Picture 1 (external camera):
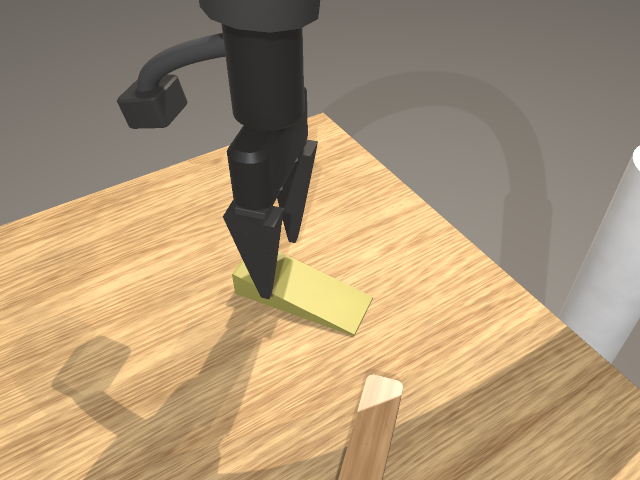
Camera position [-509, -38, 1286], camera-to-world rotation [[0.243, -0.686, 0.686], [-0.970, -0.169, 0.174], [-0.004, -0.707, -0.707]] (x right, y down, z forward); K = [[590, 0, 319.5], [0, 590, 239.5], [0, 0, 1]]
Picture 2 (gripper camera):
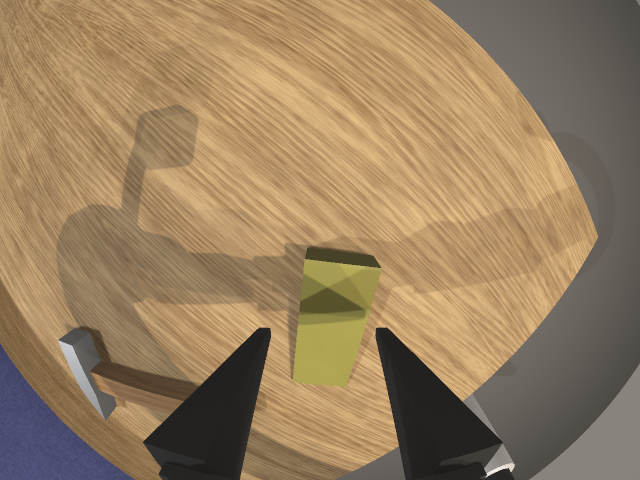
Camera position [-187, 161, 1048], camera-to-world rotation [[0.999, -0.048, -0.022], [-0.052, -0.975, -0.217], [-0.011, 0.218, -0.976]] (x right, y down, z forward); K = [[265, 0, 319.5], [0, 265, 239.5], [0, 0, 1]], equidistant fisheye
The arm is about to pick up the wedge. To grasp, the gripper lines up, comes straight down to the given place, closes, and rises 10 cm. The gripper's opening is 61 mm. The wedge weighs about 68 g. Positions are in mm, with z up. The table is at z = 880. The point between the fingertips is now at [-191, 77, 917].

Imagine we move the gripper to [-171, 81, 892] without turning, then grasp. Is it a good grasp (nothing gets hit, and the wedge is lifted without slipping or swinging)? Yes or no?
No

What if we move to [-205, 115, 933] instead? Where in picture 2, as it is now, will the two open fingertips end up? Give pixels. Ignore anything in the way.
[228, 282] and [355, 283]

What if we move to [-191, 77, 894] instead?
[276, 313] and [369, 313]
